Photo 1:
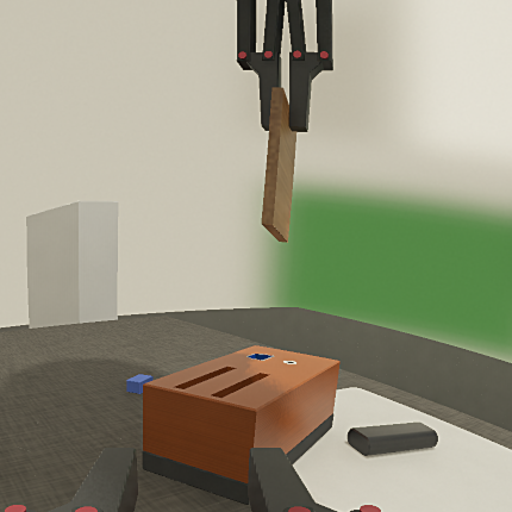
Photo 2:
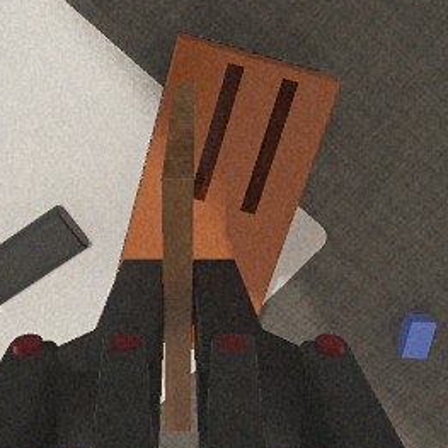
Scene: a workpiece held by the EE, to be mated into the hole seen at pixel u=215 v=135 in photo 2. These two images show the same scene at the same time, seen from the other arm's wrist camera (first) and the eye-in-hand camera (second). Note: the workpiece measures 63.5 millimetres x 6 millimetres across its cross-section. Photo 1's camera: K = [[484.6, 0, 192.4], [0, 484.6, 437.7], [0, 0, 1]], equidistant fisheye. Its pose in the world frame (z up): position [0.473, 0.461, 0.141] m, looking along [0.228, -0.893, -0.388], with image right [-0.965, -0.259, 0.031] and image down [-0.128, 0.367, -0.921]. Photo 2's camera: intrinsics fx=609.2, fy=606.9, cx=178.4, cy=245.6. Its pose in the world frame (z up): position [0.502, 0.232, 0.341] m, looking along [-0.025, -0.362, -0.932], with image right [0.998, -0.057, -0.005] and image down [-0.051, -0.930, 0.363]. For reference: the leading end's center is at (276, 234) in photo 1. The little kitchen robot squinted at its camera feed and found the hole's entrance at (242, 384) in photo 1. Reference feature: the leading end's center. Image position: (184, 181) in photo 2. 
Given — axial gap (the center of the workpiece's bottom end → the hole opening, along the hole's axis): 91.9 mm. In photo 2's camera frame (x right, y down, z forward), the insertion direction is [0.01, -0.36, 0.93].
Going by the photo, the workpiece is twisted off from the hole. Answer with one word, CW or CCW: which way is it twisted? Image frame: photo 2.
CCW

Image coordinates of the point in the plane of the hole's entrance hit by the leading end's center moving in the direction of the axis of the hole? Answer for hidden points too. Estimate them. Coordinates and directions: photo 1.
(265, 388)

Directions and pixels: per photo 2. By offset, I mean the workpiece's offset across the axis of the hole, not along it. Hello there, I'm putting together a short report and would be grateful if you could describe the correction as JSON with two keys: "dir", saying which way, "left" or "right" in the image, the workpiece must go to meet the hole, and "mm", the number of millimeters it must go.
{"dir": "right", "mm": 14.9}

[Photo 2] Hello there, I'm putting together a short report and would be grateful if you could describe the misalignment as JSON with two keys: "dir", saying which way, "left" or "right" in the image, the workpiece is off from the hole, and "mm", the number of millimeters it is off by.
{"dir": "left", "mm": 14.9}

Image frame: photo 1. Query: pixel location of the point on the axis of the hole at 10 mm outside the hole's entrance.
(243, 368)

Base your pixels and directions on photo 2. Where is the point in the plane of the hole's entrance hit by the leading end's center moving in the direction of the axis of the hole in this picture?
(183, 129)

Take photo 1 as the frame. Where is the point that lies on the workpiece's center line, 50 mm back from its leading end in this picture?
(282, 152)

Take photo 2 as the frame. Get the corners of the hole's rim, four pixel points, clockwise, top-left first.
(228, 62), (244, 67), (204, 201), (189, 197)

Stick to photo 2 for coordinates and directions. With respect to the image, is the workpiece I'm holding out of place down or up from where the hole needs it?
up

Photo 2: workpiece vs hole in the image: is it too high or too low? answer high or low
high

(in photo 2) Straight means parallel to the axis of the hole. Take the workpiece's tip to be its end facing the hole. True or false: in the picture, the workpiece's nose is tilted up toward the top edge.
True

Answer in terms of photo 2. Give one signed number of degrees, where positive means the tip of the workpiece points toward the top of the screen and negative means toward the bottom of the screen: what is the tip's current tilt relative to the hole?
7

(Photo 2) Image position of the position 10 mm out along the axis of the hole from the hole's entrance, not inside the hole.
(217, 139)

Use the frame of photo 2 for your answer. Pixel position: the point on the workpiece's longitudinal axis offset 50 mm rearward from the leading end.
(181, 255)

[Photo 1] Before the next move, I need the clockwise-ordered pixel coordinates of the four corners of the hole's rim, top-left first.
(209, 395), (260, 372), (270, 374), (221, 398)
